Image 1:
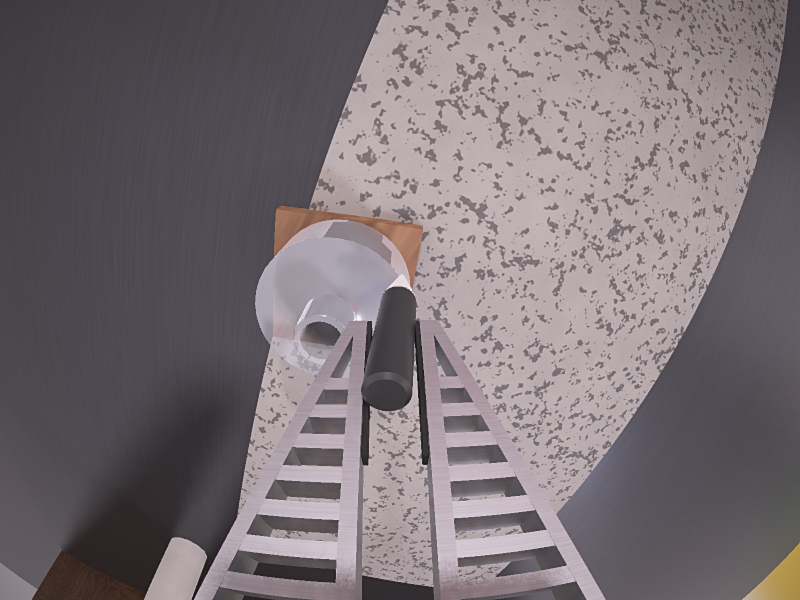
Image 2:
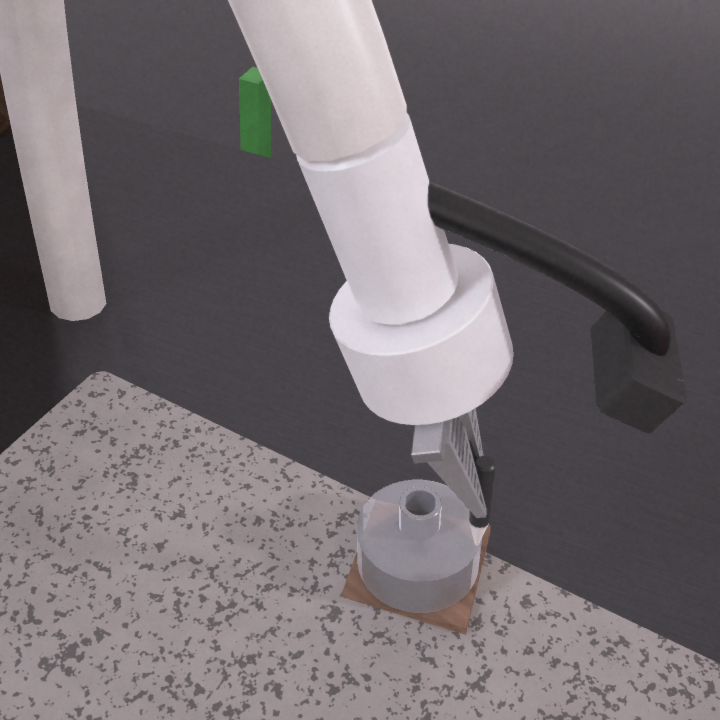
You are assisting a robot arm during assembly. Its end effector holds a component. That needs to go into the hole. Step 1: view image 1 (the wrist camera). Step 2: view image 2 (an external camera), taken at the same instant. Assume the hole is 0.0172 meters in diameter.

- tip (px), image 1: [401, 277]
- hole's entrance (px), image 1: [321, 341]
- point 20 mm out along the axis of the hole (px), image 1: [311, 371]
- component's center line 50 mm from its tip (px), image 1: [389, 368]
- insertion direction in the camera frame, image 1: [0.01, -0.45, 0.89]
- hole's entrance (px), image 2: [420, 502]
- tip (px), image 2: [476, 543]
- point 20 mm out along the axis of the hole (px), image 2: [421, 478]
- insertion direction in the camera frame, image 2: [0.02, 0.74, 0.67]
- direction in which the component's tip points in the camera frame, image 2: [0.02, 0.77, 0.64]
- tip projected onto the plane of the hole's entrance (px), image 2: [475, 556]
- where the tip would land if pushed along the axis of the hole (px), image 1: [402, 265]

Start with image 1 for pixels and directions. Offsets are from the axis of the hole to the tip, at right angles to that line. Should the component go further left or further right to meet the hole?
left

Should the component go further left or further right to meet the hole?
left

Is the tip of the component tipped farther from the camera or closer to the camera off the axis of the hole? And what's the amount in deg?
closer, 1 degree

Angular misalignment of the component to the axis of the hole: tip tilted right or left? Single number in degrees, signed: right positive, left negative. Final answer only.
2

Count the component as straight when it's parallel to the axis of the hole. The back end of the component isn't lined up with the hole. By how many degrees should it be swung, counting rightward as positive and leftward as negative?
+2°

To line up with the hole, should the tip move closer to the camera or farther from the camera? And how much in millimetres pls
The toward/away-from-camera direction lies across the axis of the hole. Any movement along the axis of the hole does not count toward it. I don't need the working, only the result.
farther, 38 mm

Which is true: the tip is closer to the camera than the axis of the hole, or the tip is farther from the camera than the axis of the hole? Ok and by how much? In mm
closer, 38 mm
